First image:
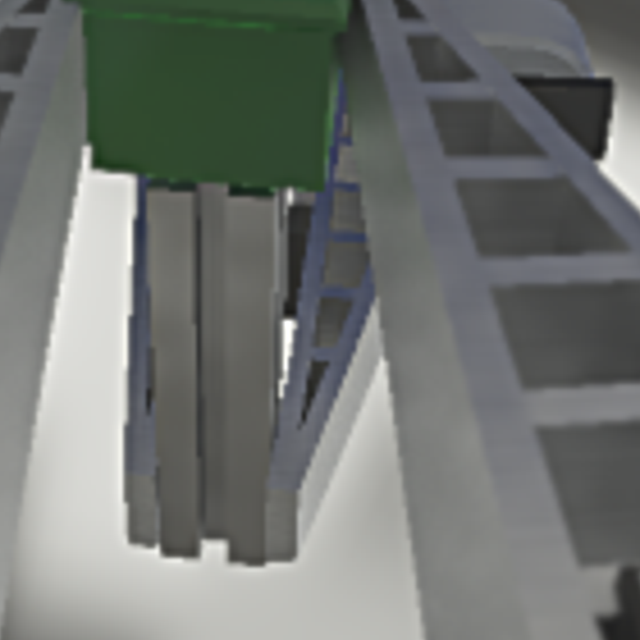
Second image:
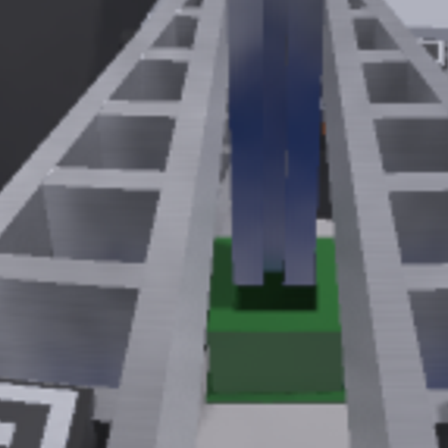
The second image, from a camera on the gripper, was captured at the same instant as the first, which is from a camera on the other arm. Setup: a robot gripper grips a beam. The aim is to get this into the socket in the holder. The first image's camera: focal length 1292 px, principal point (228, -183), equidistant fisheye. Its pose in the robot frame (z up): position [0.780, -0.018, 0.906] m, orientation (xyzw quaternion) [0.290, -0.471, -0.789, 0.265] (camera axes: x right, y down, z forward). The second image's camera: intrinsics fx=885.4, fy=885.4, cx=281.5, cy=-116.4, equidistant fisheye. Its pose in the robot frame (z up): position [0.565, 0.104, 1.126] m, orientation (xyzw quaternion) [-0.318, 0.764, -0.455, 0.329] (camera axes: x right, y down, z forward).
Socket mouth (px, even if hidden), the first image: (223, 118)
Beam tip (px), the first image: (220, 161)
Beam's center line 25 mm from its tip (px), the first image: (220, 324)
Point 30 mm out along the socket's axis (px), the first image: (223, 302)
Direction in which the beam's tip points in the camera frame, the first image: [0.00, -0.96, -0.27]
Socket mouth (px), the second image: (276, 281)
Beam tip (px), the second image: (273, 259)
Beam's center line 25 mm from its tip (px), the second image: (274, 154)
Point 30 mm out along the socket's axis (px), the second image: (274, 169)
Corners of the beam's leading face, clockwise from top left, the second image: (236, 234), (311, 235), (314, 284), (233, 284)
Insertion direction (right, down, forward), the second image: [0.01, 0.92, 0.38]
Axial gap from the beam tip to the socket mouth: 6.4 mm
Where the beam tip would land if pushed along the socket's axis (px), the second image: (274, 280)
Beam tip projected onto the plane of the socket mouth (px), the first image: (219, 118)
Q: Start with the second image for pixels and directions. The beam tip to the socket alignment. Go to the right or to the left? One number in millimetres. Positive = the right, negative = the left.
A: 0.4
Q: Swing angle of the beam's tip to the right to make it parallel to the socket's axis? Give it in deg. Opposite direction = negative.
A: 1
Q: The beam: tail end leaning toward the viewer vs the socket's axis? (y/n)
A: No
